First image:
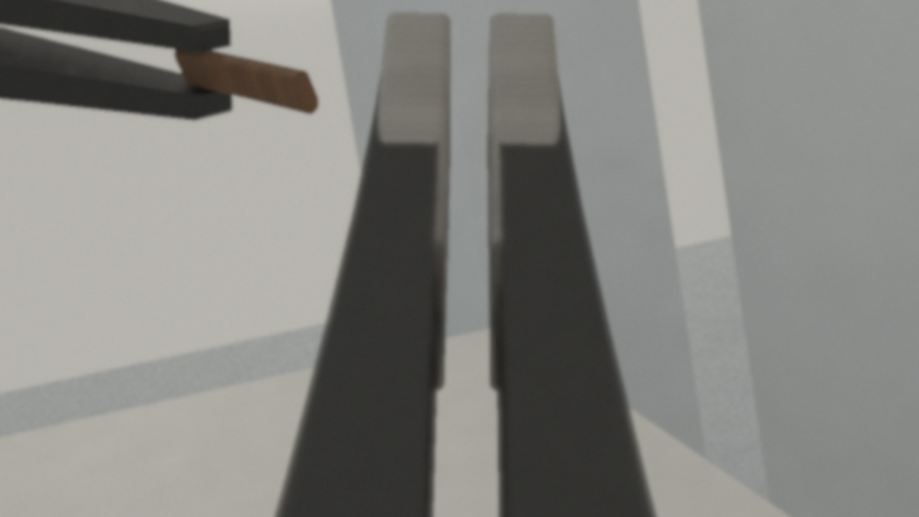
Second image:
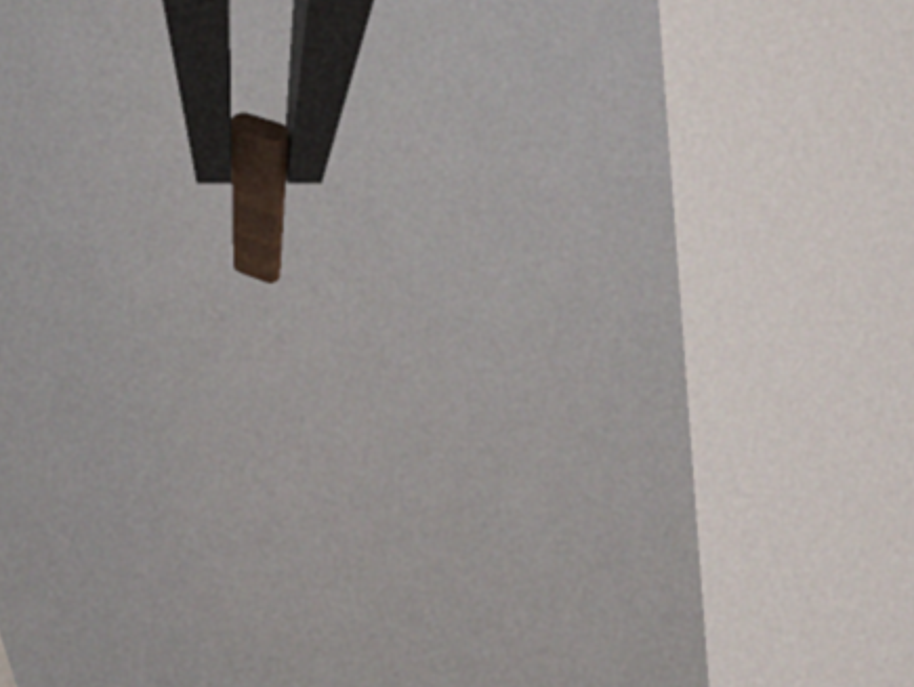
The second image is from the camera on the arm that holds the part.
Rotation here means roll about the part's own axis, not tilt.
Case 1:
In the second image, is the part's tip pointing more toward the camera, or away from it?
Away
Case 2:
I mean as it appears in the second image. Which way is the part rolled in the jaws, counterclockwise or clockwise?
Clockwise
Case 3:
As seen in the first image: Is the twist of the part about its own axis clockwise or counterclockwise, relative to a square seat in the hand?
Counterclockwise
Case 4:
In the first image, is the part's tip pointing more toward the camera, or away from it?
Toward
